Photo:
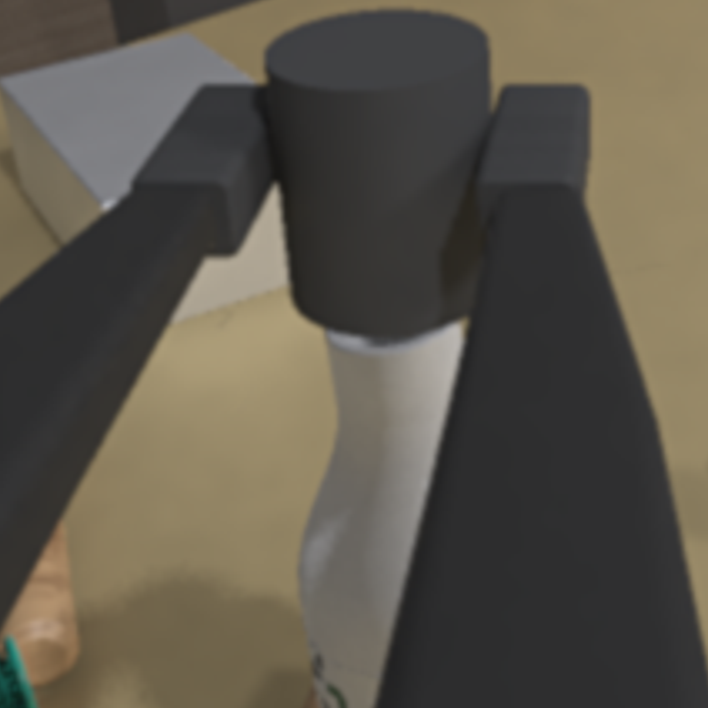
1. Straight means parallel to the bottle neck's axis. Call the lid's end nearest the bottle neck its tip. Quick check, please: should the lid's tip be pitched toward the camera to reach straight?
Yes
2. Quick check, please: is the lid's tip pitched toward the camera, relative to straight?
No
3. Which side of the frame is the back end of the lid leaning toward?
Right
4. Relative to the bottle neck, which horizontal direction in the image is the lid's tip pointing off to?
Left
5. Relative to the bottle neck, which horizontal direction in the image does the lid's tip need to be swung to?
Right
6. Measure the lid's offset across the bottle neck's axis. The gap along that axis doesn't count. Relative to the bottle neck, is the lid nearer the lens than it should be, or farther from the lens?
Nearer
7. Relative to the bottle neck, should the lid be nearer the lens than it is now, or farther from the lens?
Farther
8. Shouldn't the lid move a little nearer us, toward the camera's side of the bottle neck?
No
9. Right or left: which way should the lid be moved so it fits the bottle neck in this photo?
left
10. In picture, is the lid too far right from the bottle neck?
Yes
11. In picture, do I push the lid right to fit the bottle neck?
No
